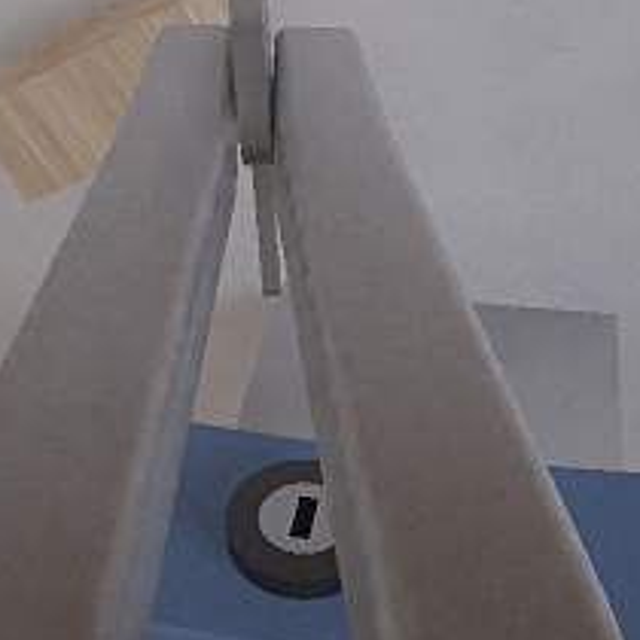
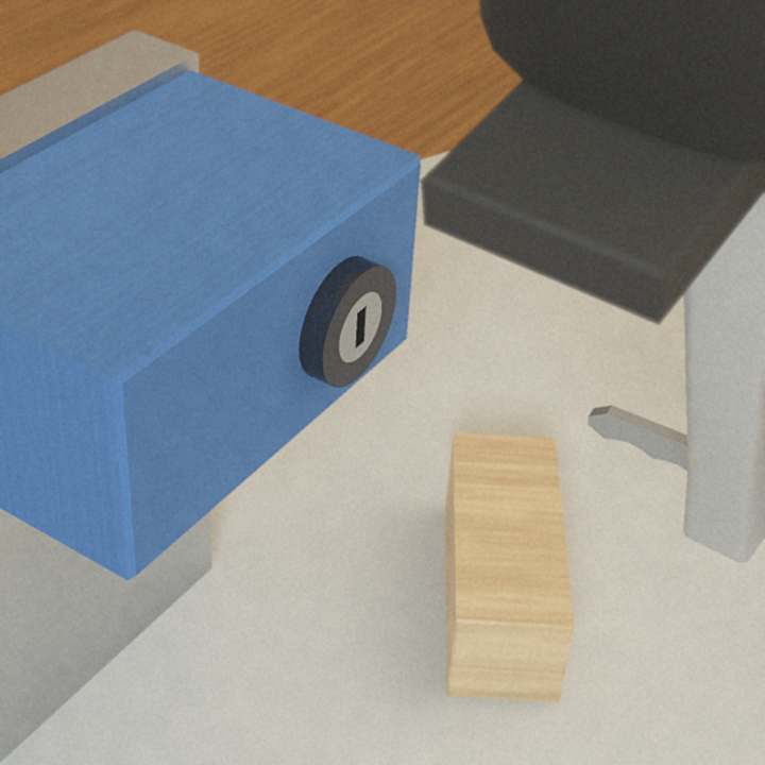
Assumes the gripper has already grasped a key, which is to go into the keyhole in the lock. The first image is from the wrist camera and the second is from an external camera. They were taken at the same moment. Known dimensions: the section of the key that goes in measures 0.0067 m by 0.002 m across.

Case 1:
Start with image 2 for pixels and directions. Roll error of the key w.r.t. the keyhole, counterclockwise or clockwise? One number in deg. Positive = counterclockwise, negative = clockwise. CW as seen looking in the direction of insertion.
12.3

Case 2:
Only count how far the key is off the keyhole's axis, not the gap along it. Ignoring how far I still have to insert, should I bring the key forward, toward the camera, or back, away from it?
I should bring it forward.

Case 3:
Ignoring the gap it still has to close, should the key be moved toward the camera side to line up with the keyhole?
Yes

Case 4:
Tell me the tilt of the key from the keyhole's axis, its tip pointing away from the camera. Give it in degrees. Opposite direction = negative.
-1.9

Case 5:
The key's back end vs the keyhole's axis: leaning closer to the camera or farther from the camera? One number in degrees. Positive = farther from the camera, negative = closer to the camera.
1.9
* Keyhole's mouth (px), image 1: [304, 517]
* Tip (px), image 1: [272, 290]
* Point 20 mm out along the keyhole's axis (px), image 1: [303, 424]
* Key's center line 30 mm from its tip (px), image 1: [255, 68]
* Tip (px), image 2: [590, 416]
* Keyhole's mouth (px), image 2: [360, 327]
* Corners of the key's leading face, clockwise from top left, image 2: [593, 407], [593, 416], [587, 424], [588, 416]
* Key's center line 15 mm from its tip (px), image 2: [678, 451]
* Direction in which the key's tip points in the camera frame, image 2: [-0.86, -0.36, 0.38]
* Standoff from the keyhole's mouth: 41.8 mm
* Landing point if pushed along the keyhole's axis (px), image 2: [372, 321]
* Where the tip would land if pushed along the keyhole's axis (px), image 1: [278, 508]
